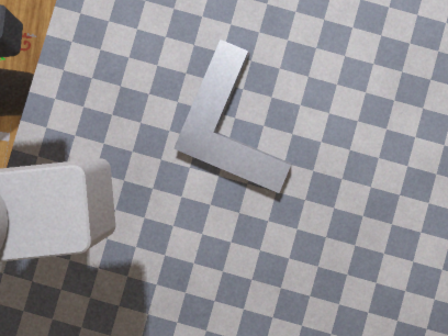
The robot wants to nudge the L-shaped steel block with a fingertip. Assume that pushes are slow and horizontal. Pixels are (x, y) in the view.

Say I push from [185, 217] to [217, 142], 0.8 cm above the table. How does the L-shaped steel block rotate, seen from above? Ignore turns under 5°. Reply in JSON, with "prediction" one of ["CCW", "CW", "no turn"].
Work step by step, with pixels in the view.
In the view, it goes mostly up.
The center of mass is at [226, 125].
The push's line passes through the center of mass.
Pushing up, through the center of mass, slides it with almost no turn.
Answer: {"prediction": "no turn"}
